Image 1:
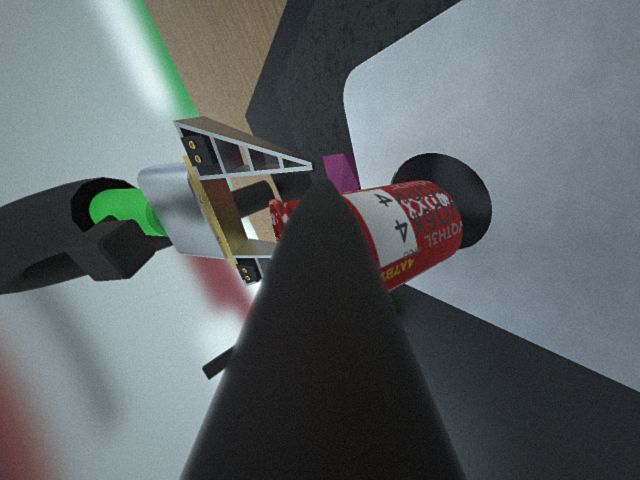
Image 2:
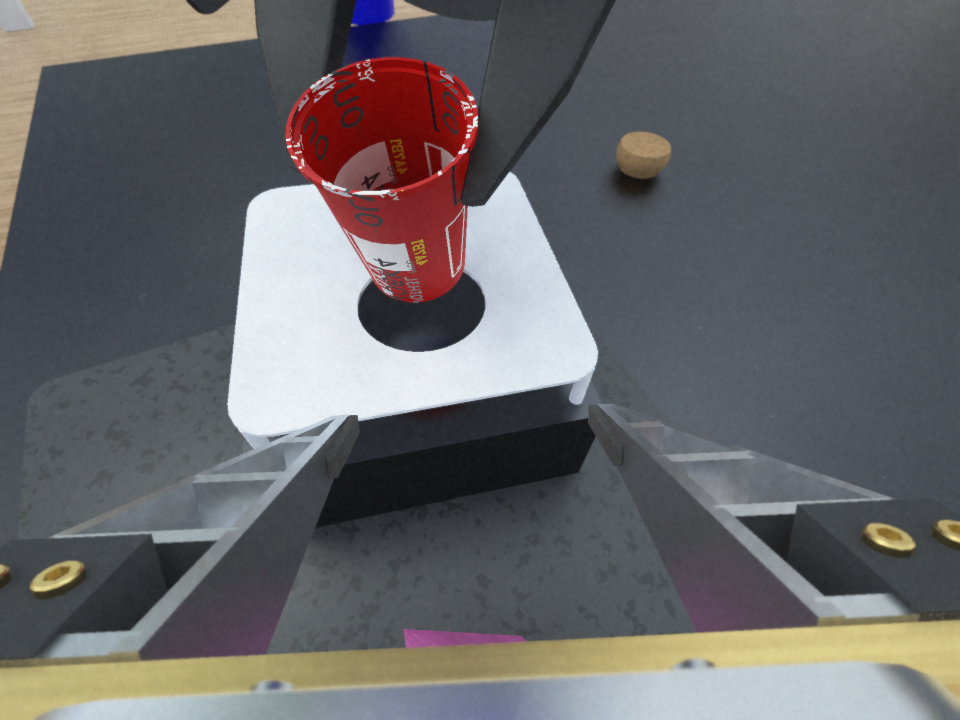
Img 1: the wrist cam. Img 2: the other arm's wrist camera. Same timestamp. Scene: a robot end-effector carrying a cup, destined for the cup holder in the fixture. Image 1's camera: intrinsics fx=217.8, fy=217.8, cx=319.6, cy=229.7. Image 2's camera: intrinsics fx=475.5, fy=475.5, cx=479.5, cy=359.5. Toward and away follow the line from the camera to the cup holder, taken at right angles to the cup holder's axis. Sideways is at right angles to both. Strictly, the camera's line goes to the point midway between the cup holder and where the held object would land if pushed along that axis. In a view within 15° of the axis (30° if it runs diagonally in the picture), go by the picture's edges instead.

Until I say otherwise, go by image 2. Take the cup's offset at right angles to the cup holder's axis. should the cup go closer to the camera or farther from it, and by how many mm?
closer to the camera, 6 mm

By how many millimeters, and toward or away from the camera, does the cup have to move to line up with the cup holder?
6 mm toward the camera.

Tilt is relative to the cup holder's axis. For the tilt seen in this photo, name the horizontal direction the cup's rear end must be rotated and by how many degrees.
Right, 5°

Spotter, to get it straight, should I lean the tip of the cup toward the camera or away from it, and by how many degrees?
Toward the camera, 12°
